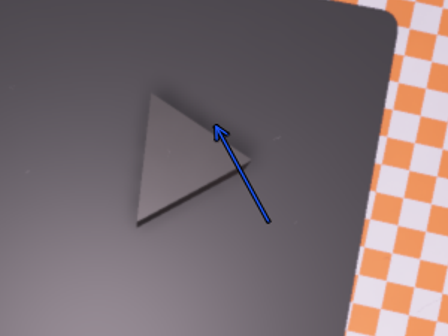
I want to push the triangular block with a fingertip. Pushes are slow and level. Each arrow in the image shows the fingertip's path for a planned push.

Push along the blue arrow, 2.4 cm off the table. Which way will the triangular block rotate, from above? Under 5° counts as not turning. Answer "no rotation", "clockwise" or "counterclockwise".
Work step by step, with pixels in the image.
The push goes from (268, 221) to (216, 126).
In the image, it goes mostly up.
The center of mass is at (178, 163).
The push's line passes right of the center of mass.
Pushing up, right of the center of mass, turns it counterclockwise.
Answer: counterclockwise
